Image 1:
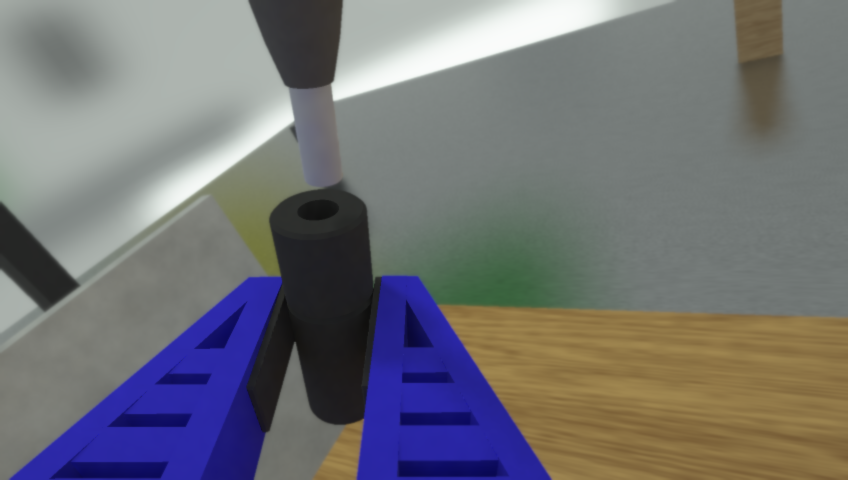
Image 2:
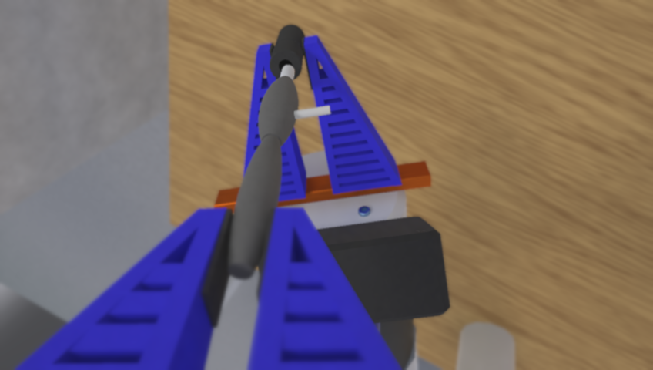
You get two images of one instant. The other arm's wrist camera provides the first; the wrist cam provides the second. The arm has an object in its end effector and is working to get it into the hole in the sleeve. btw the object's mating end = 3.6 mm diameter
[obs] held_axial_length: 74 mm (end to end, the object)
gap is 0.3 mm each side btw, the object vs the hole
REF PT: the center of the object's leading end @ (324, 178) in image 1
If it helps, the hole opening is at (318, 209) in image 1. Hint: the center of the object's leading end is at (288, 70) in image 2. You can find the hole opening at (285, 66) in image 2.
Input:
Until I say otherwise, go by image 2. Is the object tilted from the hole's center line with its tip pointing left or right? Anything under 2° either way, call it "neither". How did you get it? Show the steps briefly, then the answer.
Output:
Tip at (288, 70)
50 mm back along its center line: (265, 170)
If it were straight, that would be at (268, 170)
The difference has a component of 3.8 px left
At about 5.55 px/mm, that's 3.8 / 5.55 = 0.7 mm
Its tail end leans asin(0.7 / 50) = 1° that way, so its tip points right
=> neither
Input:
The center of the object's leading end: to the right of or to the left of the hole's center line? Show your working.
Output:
Tip at (288, 70), hole at (285, 66)
Gap along the axis ≈ 3.6 mm
Pushed straight in, it lands at (289, 66)
Its miss has a component of 3.6 px right
Scale that way ≈ 3.43 px/mm
Offset = 3.6 / 3.43 = 1.0 mm
=> right
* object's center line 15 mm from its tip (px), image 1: (298, 7)
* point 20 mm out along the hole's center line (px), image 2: (279, 94)
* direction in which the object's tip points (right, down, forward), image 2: [0.01, -0.60, 0.80]
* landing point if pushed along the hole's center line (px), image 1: (328, 210)
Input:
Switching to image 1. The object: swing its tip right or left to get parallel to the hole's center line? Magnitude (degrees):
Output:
left, 1°
